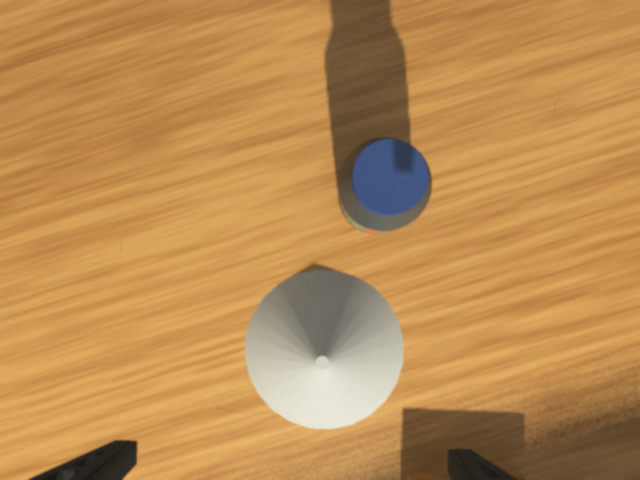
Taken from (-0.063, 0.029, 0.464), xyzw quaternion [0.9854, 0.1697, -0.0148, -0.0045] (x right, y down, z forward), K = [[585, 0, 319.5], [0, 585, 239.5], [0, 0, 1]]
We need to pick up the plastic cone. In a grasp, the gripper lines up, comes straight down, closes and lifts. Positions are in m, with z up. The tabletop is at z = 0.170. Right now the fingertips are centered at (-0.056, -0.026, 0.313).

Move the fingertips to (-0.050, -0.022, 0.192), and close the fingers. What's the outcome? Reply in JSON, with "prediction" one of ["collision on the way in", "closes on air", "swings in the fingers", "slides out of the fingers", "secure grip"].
{"prediction": "slides out of the fingers"}
